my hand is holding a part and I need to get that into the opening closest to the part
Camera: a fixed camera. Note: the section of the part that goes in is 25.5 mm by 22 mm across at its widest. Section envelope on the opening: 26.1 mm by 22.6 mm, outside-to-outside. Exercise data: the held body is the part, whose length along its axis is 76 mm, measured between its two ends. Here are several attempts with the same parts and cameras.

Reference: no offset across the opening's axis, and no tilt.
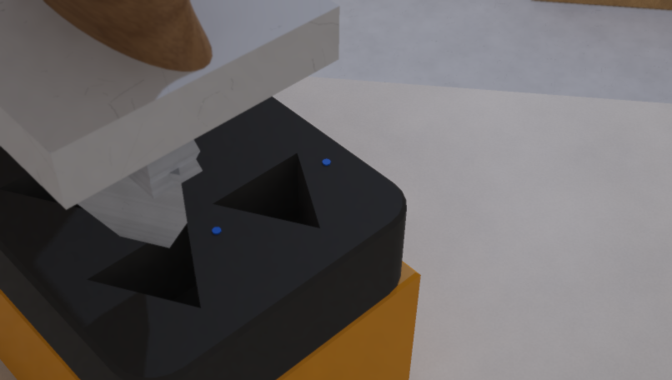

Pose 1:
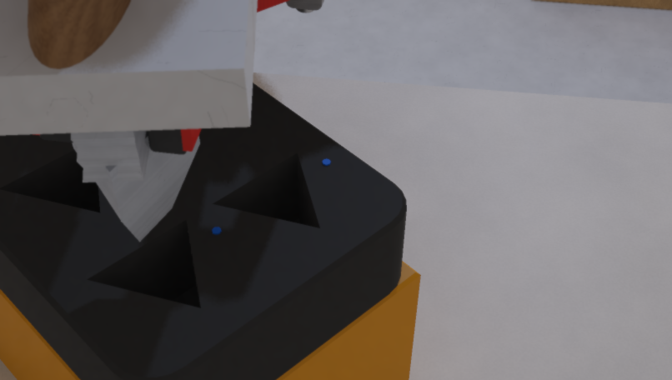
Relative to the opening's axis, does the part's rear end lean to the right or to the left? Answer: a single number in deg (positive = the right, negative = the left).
-1
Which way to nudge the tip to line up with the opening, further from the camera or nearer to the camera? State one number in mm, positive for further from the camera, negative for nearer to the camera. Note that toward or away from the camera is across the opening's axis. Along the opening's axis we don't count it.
-1.9
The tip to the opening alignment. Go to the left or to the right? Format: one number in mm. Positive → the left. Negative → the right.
-1.1
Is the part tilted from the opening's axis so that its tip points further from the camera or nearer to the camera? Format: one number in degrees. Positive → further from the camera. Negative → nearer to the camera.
-2
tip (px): (143, 219)
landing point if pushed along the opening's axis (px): (152, 262)

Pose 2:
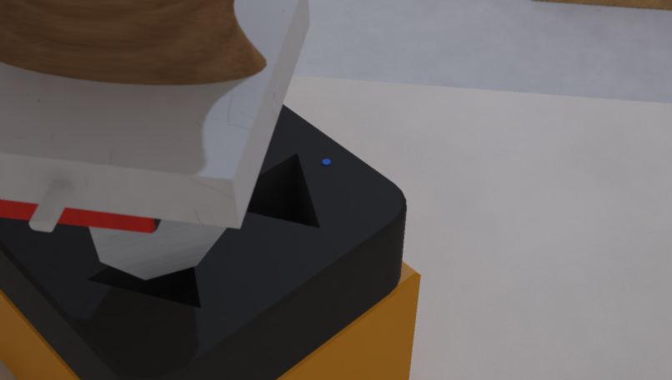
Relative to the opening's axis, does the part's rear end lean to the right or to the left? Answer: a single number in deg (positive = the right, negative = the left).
-2
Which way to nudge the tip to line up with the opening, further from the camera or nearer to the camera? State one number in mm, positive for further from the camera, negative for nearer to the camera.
+1.2
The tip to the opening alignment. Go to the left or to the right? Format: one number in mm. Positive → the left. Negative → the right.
+2.2
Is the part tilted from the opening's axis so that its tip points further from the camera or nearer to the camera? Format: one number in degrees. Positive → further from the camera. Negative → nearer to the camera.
+1
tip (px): (167, 261)
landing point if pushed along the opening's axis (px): (169, 269)

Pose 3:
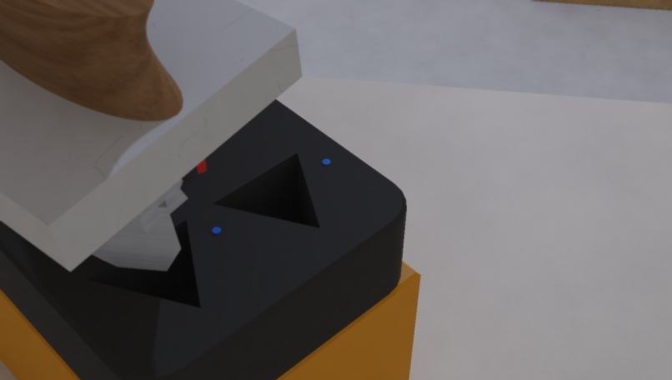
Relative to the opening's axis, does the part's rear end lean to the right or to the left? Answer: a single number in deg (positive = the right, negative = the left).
-6
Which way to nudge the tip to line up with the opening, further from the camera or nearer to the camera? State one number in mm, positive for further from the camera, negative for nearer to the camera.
-1.3
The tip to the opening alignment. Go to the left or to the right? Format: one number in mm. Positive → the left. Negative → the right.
-2.0
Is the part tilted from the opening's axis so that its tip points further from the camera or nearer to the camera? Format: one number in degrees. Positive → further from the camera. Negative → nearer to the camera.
+2
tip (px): (146, 257)
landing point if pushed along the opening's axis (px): (147, 265)

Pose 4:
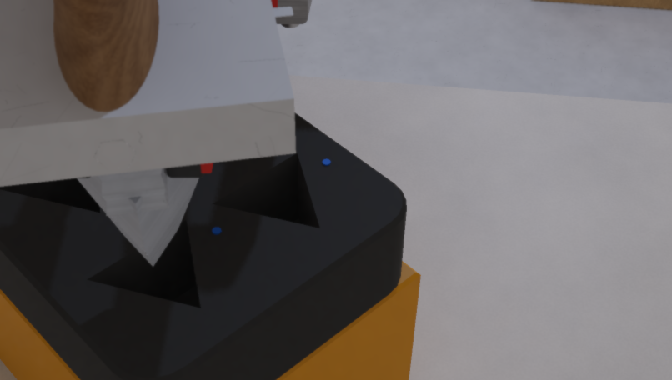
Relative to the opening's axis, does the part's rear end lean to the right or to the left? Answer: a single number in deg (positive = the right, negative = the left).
0
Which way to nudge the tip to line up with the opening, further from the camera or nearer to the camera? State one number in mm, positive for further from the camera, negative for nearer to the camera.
+2.7
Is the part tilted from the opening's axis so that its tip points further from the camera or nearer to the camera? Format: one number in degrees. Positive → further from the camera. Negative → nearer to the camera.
0
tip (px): (151, 243)
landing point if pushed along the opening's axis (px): (158, 277)

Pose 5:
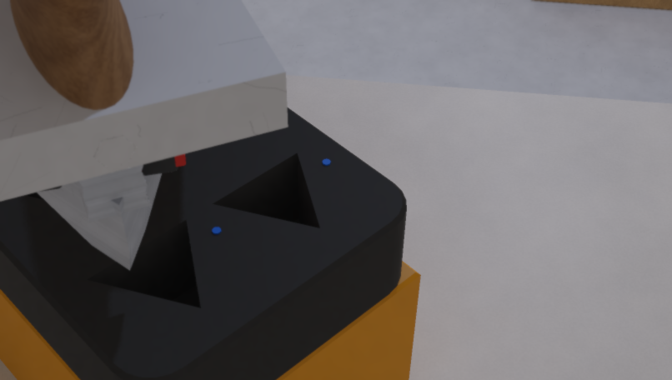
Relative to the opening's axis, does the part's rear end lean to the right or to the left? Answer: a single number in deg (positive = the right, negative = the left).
0
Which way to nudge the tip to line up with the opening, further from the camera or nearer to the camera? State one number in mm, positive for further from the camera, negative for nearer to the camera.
+3.5
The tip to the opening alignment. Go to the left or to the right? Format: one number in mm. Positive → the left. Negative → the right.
-6.3
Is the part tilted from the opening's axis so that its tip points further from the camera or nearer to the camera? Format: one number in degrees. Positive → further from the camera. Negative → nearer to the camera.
0
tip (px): (122, 248)
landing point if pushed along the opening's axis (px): (131, 286)
